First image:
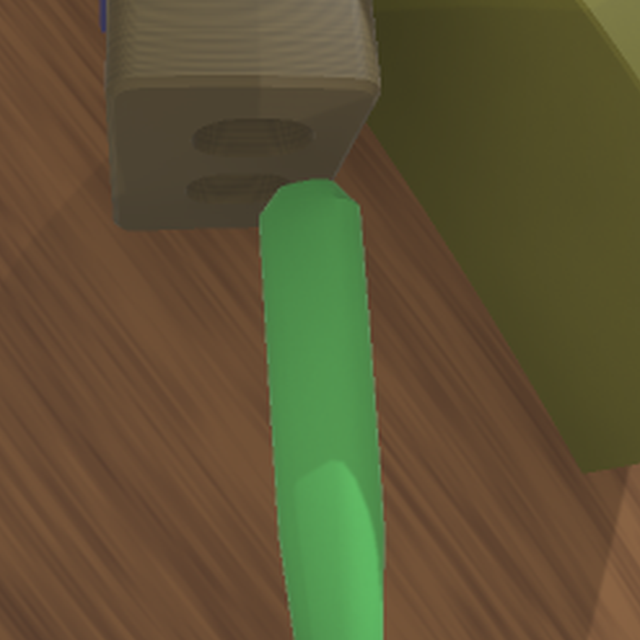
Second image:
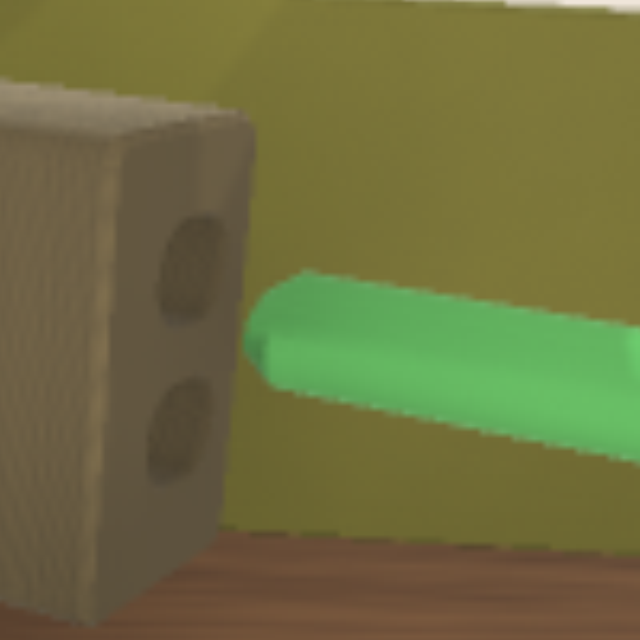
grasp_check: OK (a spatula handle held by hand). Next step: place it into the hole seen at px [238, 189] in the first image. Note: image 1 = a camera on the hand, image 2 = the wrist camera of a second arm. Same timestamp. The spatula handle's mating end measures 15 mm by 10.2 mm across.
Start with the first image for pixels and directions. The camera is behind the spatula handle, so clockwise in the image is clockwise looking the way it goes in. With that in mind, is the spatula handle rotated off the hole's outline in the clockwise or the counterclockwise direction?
It's rotated off in the counterclockwise direction.

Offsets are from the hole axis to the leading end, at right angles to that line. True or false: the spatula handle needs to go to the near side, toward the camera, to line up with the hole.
False

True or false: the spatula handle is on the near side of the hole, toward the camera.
True

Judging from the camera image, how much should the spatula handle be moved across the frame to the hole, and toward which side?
10.4 mm toward the left

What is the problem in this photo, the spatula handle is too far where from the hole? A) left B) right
B

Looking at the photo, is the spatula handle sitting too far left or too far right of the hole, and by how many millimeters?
Too far right, 10.4 mm
